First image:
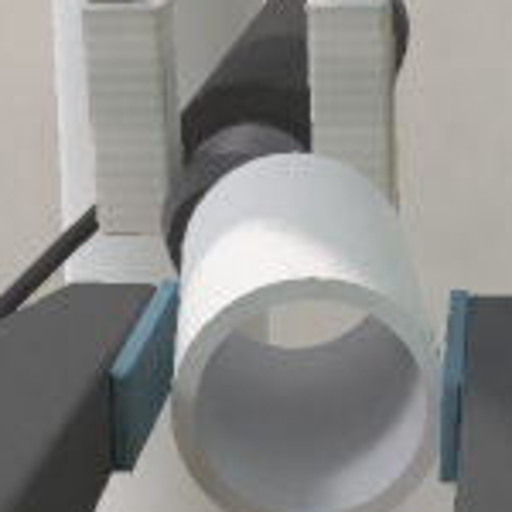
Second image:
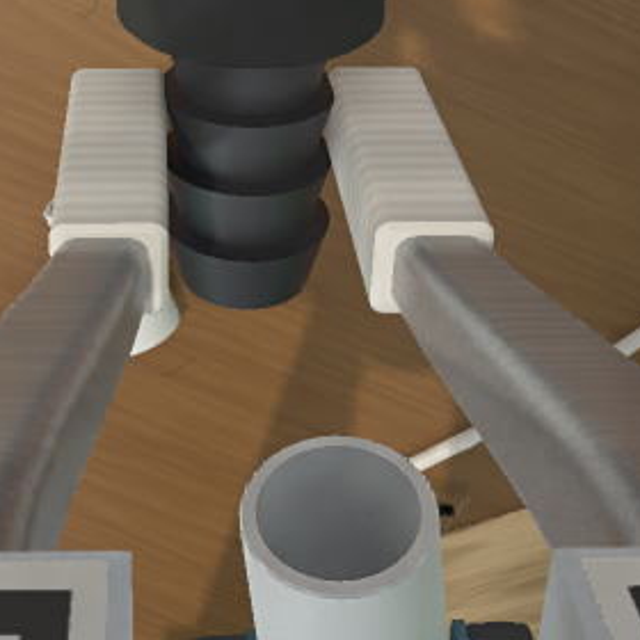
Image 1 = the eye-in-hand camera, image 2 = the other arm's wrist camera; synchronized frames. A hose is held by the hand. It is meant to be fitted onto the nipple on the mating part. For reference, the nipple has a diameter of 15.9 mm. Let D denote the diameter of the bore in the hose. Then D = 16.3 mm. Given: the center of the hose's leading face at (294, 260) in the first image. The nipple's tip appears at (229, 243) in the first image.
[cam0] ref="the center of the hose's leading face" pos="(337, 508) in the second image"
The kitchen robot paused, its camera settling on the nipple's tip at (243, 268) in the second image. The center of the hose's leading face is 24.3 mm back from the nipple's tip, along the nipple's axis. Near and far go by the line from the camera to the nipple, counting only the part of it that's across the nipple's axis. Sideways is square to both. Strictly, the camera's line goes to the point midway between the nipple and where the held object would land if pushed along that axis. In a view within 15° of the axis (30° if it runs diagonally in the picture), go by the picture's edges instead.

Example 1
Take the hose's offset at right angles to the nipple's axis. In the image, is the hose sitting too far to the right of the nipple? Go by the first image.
Yes
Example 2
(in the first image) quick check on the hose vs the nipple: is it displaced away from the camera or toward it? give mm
toward the camera, 8.7 mm
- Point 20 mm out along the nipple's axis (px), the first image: (199, 303)
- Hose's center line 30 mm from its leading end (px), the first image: (308, 379)
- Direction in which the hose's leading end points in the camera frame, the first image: [-0.12, -0.31, 0.94]
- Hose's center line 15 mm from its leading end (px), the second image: (349, 618)
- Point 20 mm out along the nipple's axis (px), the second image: (239, 435)
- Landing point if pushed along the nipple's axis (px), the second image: (350, 301)
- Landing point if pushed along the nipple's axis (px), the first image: (320, 192)
